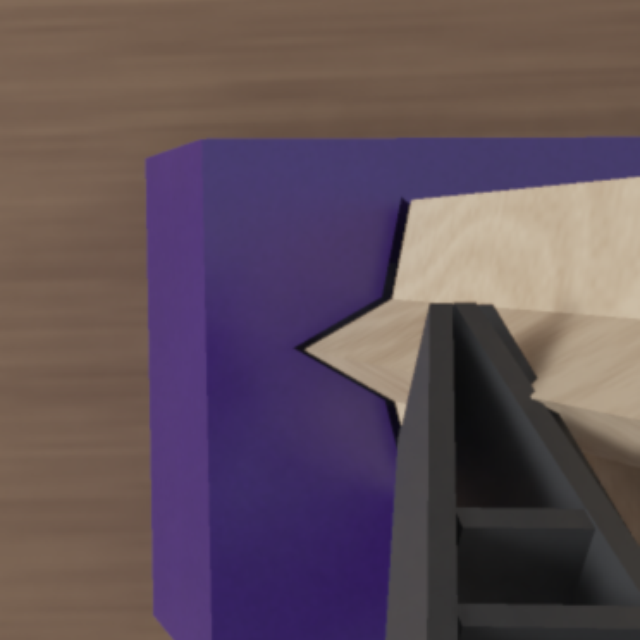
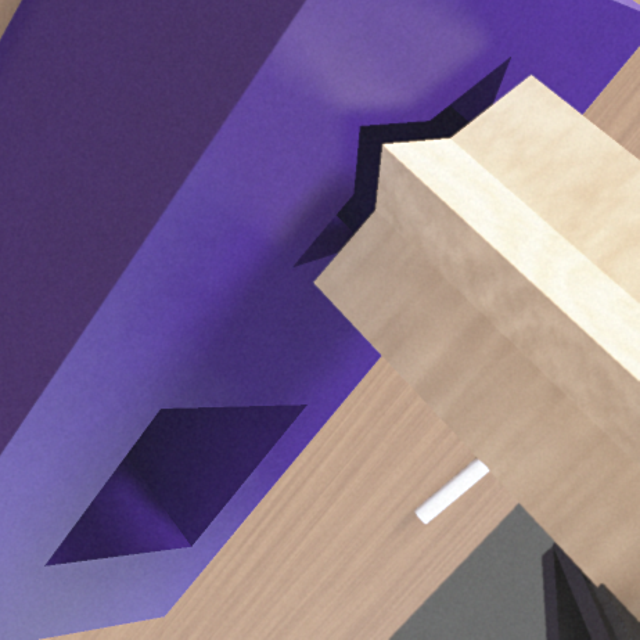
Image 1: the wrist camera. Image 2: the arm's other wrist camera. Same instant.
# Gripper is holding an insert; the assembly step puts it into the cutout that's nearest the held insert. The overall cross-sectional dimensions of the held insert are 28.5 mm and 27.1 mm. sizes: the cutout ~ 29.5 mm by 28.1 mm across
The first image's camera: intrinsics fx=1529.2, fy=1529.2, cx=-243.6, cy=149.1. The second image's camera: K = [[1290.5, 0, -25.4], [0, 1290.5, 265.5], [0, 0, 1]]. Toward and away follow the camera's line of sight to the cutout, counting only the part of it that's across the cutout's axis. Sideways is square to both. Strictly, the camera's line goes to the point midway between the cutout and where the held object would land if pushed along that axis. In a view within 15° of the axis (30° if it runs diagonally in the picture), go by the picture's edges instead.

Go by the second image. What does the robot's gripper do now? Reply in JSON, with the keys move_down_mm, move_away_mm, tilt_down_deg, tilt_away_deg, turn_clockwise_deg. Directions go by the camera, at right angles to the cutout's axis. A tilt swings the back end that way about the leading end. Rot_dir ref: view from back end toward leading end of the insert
{"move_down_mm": 0.2, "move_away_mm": 0.0, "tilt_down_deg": 0, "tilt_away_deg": 0, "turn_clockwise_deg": 0}
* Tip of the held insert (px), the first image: (466, 350)
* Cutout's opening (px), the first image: (456, 348)
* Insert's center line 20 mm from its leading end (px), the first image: (562, 365)
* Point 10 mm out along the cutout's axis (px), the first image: (499, 355)
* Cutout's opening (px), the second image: (414, 180)
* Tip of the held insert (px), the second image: (434, 197)
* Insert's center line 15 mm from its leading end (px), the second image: (541, 295)
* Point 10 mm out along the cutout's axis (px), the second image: (481, 243)
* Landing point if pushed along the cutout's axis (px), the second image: (415, 179)
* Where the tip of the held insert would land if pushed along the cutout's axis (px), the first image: (454, 348)
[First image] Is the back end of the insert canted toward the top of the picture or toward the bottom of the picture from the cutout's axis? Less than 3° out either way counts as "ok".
ok
